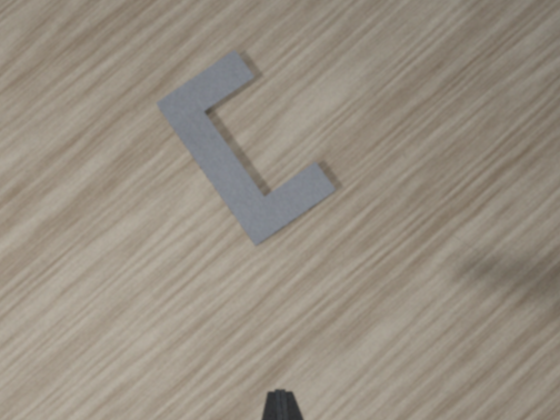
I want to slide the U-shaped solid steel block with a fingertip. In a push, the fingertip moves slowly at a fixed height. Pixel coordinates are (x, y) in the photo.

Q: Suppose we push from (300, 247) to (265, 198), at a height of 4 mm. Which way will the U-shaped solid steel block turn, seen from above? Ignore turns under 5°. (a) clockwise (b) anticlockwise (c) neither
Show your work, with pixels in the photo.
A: In the photo, it goes mostly up.
The center of mass is at (236, 154).
The push's line passes through the center of mass.
Pushing up, through the center of mass, slides it with almost no turn.
Answer: c
